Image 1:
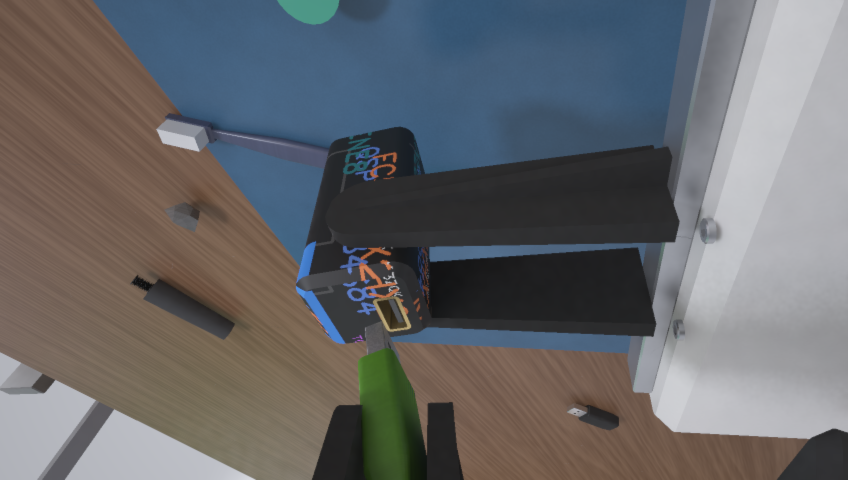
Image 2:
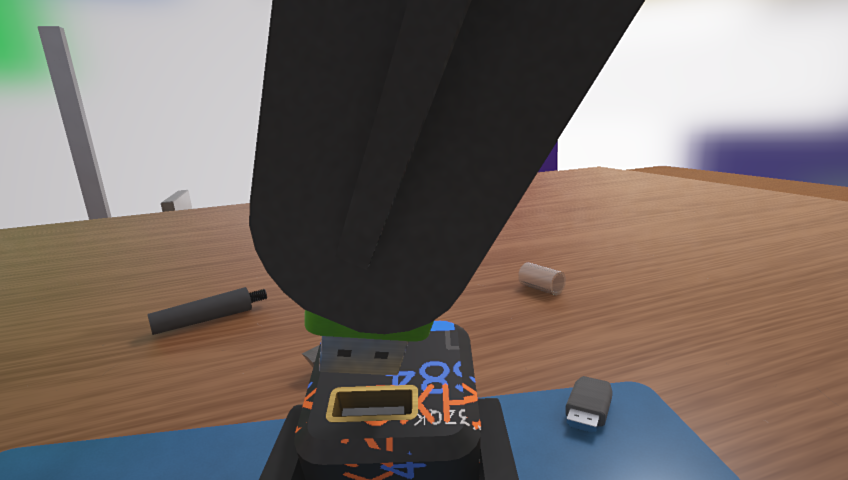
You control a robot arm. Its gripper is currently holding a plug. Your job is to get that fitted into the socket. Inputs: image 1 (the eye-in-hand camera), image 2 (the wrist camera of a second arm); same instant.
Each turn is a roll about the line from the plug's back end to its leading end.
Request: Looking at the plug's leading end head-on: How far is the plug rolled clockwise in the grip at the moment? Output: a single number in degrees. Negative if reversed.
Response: +17
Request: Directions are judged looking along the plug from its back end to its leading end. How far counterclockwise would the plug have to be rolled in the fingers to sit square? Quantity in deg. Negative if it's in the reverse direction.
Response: -17
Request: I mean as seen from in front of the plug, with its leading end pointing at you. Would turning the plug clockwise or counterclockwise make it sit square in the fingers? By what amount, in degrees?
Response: Counterclockwise, 17°
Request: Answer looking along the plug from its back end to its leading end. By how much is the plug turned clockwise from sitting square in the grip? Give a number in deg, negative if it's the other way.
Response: -17
